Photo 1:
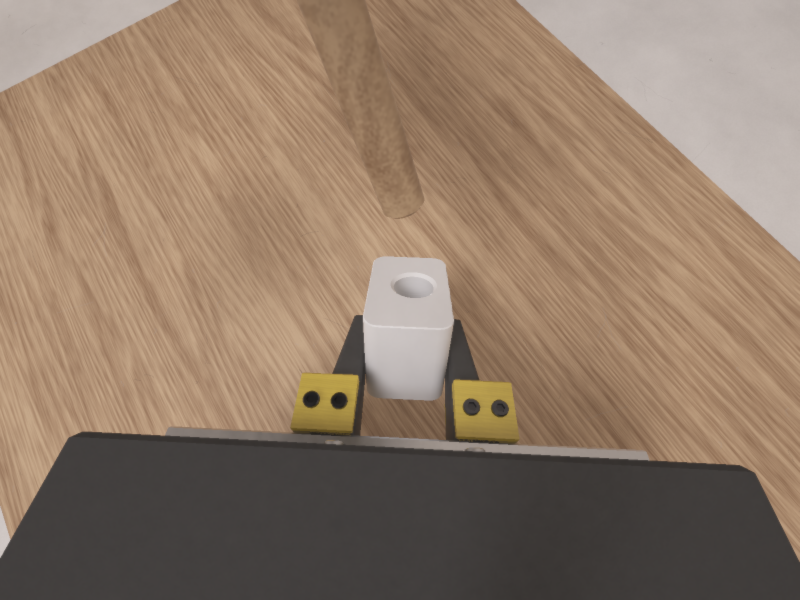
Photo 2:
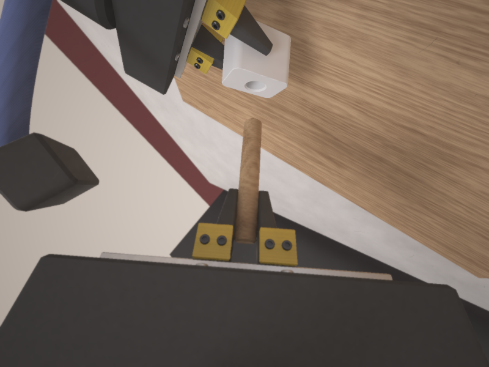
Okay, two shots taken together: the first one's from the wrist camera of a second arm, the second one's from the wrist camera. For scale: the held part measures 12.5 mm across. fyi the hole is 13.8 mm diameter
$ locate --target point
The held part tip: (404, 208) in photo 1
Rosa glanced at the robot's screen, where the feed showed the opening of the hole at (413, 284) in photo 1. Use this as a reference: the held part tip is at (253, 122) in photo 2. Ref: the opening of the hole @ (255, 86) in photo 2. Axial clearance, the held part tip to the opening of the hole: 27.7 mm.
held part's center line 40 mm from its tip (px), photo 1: (347, 46)
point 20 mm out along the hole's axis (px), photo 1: (417, 230)
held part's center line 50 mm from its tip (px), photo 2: (248, 189)
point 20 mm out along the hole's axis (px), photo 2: (253, 114)
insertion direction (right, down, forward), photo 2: [0.07, -1.00, 0.00]
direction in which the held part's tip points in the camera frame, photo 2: [0.07, -0.93, 0.37]
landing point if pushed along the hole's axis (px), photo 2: (255, 83)
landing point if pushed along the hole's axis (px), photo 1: (401, 287)
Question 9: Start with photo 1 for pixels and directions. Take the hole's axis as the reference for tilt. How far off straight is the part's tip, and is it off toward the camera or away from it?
10°, away from the camera
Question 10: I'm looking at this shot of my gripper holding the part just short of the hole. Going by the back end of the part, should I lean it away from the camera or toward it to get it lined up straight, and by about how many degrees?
Away from the camera, 10°
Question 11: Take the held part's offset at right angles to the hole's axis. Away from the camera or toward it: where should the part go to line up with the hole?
Away from it
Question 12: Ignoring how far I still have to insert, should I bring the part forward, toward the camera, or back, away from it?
I should bring it back.
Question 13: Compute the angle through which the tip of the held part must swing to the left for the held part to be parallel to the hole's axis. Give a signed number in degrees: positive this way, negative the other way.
19
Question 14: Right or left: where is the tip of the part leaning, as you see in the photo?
right
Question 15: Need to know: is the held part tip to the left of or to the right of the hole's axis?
left
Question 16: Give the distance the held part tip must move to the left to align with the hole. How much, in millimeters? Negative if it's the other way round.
-4.0
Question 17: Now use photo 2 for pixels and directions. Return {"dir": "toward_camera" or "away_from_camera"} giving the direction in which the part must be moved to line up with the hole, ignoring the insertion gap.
{"dir": "away_from_camera"}
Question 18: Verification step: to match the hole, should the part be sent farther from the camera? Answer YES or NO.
YES
